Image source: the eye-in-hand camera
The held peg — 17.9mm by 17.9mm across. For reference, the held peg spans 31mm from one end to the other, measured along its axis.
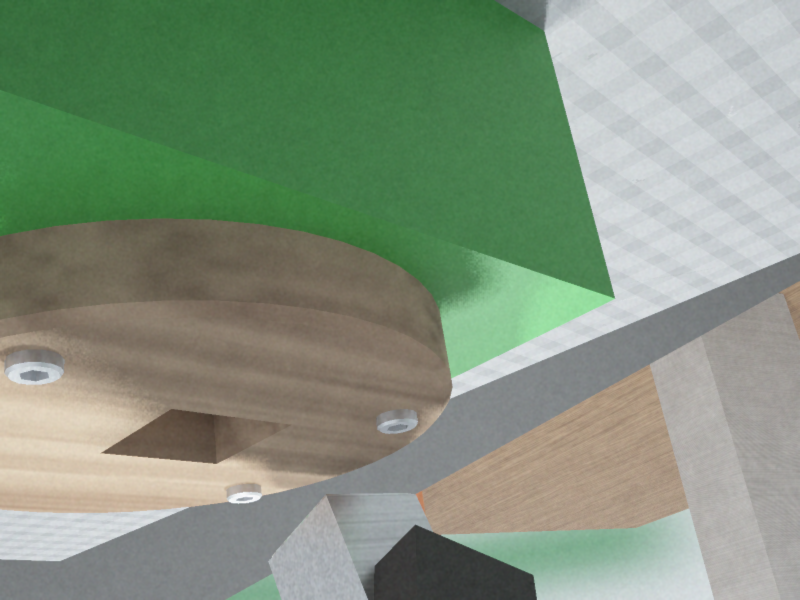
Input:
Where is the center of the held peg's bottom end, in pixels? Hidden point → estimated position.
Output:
(340, 522)

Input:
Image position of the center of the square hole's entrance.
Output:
(196, 439)

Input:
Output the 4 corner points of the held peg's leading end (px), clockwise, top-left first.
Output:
(326, 494), (405, 492), (353, 547), (274, 552)

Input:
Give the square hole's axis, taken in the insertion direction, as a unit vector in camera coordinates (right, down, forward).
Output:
[-0.14, -0.90, 0.42]

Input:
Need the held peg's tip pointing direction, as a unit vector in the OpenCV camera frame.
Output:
[-0.38, -0.73, 0.57]

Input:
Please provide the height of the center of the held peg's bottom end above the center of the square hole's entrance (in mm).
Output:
8.0 mm

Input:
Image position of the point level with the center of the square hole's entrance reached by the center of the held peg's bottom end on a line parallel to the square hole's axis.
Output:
(334, 473)

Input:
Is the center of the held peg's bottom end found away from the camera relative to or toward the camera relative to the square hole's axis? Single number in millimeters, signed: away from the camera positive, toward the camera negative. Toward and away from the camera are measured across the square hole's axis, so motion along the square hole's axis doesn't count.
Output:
+25.5

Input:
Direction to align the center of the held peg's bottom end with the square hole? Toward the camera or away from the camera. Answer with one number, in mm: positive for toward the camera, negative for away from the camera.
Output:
+25.5

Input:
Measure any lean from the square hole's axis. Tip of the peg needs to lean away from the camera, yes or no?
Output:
No

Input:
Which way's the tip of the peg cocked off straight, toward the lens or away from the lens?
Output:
Away

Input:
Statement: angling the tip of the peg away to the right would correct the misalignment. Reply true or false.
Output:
true

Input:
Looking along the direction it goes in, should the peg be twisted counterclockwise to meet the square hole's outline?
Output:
No.
